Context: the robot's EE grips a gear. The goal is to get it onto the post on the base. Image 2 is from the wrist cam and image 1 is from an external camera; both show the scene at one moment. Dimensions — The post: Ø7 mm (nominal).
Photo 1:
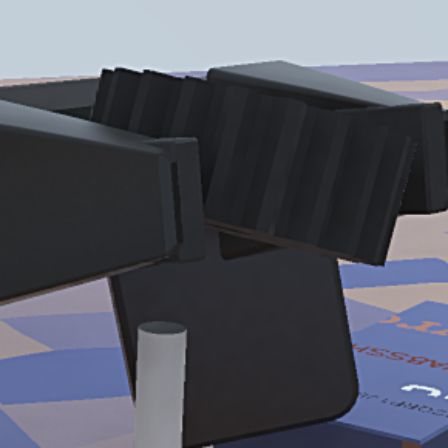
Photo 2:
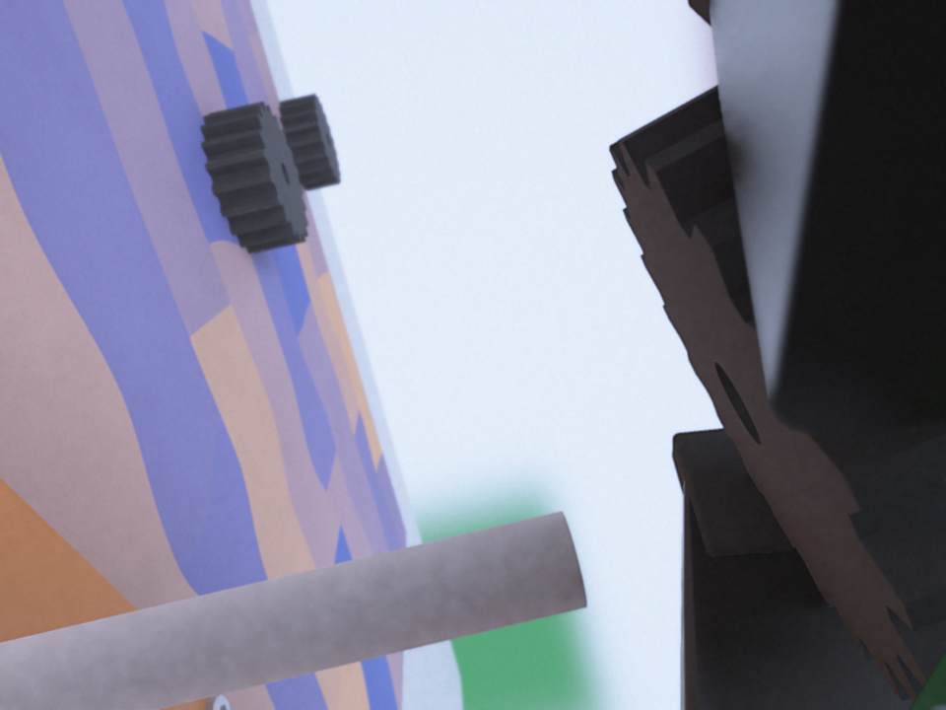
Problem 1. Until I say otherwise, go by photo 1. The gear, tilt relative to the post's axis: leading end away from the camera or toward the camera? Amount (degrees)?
Toward, 14 degrees

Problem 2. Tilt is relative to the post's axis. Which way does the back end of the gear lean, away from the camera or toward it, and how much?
Away from the camera, 14 degrees.

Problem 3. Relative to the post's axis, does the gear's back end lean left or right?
Right

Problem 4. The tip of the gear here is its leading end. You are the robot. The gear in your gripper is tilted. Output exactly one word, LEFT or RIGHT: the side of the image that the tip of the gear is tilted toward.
LEFT

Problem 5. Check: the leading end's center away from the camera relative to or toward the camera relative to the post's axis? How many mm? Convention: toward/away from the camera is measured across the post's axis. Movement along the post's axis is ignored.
Toward, 2 mm

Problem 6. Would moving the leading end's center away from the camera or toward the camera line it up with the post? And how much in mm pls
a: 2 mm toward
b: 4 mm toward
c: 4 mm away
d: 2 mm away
d

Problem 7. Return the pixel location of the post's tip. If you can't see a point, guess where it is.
(162, 327)

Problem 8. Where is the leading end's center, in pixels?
(225, 228)

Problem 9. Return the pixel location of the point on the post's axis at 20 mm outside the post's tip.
(168, 194)

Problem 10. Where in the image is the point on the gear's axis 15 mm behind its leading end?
(251, 126)

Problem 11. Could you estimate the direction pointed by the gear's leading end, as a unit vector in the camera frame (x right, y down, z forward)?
[-0.24, 0.97, 0.06]

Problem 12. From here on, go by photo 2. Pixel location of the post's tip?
(573, 558)

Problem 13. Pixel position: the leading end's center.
(736, 402)

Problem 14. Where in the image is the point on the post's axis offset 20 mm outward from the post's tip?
(833, 496)

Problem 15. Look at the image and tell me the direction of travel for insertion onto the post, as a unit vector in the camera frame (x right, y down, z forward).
[-0.97, 0.23, -0.01]

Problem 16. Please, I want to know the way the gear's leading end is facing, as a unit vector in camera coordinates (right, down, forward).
[-0.88, 0.44, 0.20]

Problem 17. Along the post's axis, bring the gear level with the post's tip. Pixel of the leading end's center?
(544, 447)

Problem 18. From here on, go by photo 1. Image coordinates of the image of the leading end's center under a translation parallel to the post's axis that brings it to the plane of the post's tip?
(219, 334)

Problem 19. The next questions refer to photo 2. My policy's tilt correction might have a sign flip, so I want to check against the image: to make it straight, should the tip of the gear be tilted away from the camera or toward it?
The tip should be tilted toward the camera.
